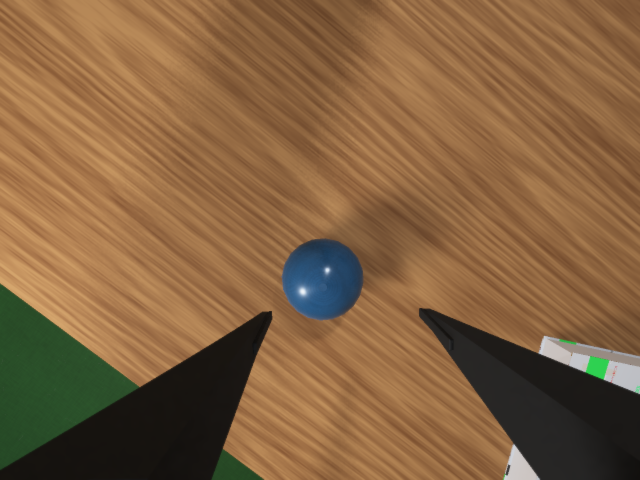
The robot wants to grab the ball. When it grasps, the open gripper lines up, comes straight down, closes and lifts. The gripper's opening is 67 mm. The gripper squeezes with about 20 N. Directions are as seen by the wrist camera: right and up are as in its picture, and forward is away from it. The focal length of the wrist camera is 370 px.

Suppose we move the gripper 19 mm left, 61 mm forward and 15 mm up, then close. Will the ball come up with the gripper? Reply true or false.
false
